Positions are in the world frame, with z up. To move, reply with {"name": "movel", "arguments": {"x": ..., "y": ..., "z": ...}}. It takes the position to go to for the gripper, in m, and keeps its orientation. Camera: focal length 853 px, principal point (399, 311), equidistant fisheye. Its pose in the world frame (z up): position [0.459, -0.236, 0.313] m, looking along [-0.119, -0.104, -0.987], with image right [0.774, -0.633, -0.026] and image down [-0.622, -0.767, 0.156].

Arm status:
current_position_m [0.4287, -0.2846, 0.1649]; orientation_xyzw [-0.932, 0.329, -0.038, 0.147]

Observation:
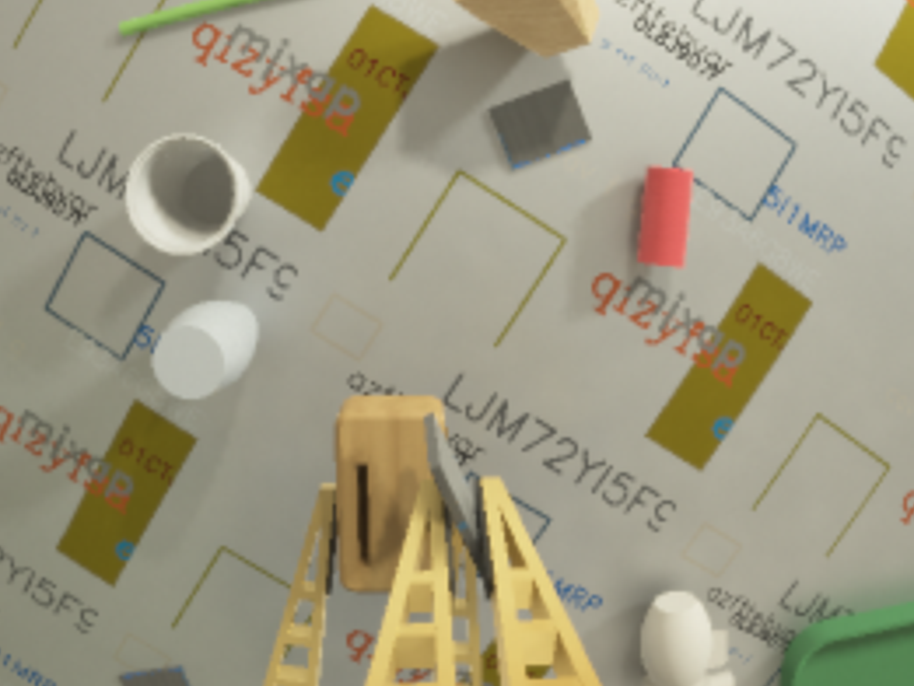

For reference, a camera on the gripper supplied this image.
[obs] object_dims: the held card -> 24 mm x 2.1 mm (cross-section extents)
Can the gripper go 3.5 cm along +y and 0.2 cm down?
{"name": "movel", "arguments": {"x": 0.4287, "y": -0.2496, "z": 0.1629}}

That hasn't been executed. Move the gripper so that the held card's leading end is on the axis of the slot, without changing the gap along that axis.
{"name": "movel", "arguments": {"x": 0.4051, "y": -0.2838, "z": 0.1656}}
